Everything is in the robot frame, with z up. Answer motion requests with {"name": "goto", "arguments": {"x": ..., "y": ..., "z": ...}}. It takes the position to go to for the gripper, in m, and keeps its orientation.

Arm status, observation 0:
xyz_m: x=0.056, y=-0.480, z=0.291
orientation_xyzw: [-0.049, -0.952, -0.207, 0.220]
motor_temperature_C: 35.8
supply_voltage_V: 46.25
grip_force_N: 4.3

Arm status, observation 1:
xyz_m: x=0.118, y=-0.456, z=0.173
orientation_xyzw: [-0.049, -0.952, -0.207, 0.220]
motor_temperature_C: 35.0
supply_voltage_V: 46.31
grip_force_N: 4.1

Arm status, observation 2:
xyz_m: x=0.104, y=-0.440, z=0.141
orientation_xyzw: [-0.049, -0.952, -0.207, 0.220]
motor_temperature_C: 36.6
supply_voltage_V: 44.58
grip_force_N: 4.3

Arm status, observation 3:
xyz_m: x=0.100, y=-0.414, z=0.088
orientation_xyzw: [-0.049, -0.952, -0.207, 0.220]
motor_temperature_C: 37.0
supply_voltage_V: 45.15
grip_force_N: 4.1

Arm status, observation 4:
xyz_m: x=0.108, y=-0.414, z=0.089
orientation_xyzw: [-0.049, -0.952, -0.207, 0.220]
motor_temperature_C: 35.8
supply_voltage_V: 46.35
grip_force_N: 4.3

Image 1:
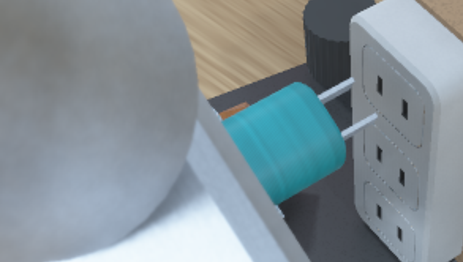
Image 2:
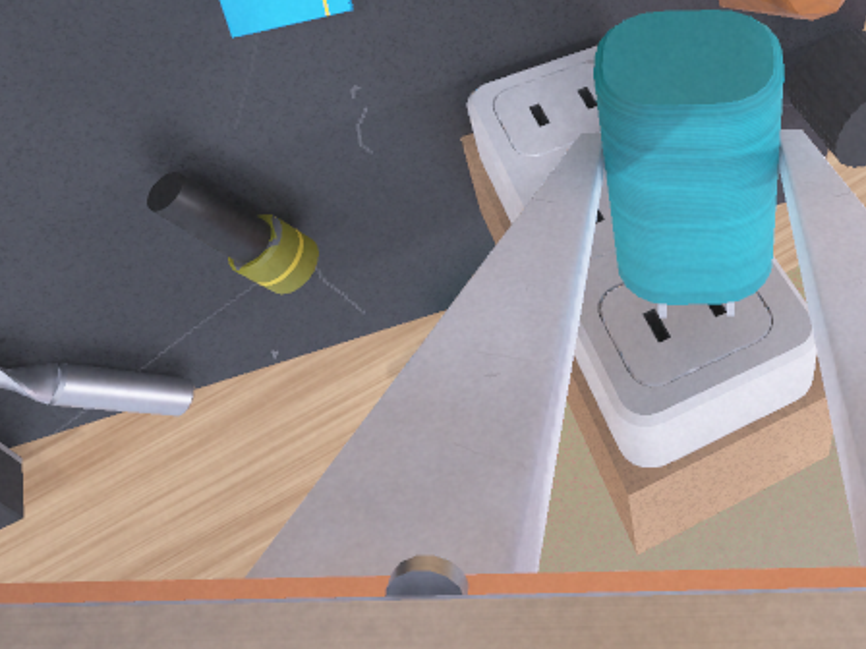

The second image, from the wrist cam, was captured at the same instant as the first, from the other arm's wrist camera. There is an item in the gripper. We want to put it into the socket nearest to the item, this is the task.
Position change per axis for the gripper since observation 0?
x=0.052, y=0.066, z=-0.202
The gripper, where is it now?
x=0.108, y=-0.414, z=0.089
